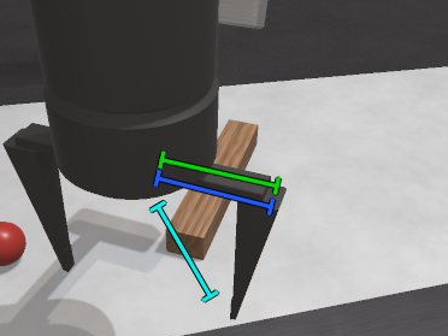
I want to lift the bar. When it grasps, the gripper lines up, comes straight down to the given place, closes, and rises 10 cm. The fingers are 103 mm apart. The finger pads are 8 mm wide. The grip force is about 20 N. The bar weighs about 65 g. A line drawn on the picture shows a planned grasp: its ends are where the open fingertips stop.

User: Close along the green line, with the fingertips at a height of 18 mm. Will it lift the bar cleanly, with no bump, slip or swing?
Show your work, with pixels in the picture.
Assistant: Open fingertips: (161, 159) and (276, 186)
Way in: clear.
The fingers overlap it by 4 mm from their tips.
Width at the pads: 28 mm
Once gripped, the pads press on it head-on.
Weight: about 65 g
Center of mass: (217, 180), 2 mm horizontally from the middle of where it's gripped
The pads can hold that.
Answer: Yes.
